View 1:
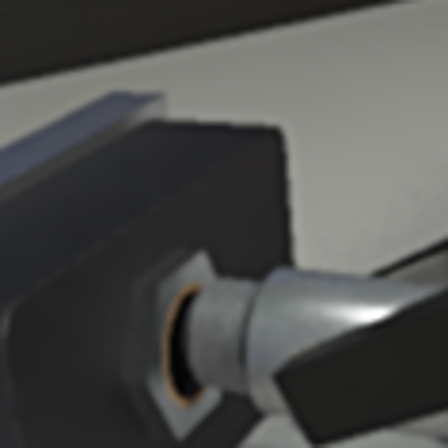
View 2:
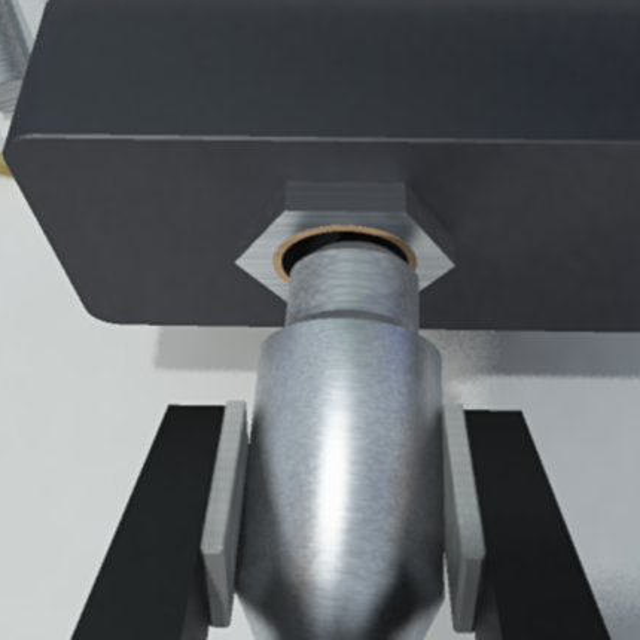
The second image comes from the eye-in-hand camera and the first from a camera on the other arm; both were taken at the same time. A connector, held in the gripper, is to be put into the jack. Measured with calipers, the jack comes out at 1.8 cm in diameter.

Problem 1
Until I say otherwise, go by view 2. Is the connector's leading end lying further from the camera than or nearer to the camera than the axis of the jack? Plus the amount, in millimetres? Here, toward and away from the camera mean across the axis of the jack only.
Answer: Nearer, 2.1 mm

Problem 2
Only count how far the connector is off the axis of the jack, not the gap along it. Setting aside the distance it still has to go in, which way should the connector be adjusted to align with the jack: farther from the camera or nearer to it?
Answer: Farther

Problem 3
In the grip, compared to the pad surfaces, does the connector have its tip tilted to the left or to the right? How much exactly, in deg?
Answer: Right, 2°

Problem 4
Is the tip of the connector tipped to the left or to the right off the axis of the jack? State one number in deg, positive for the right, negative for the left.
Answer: 2

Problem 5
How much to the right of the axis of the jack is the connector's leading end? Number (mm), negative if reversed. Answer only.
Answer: 1.5

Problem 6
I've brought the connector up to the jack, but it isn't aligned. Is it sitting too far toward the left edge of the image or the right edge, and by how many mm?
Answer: The right edge, 1.5 mm
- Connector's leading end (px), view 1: (201, 331)
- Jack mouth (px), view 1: (191, 346)
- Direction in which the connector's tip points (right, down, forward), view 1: [-0.93, -0.16, 0.33]
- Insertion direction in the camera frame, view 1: [-0.95, -0.13, 0.30]
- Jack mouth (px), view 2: (344, 264)
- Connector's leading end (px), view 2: (355, 264)
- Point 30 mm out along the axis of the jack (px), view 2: (341, 478)
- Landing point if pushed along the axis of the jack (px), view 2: (355, 256)
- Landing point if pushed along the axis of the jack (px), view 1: (194, 330)

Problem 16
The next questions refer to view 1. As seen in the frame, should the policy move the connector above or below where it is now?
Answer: Below

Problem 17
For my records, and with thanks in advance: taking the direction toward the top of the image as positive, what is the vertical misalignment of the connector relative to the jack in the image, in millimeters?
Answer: +2.5 mm
